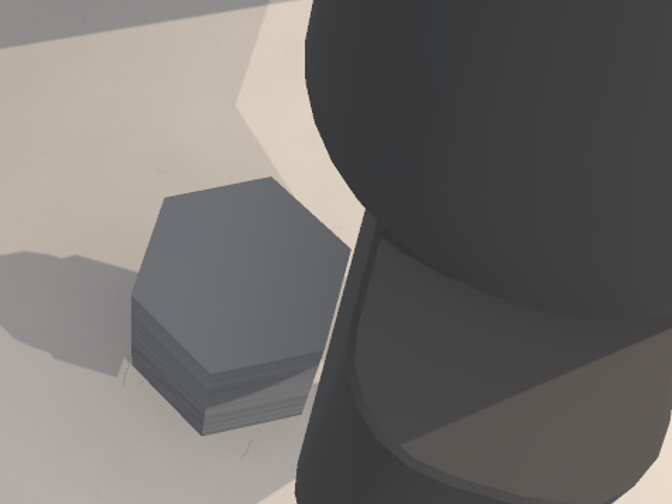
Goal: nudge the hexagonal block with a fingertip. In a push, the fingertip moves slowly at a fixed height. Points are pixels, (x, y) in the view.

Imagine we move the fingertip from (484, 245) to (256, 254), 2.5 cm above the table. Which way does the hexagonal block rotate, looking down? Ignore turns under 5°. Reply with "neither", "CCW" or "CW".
CCW
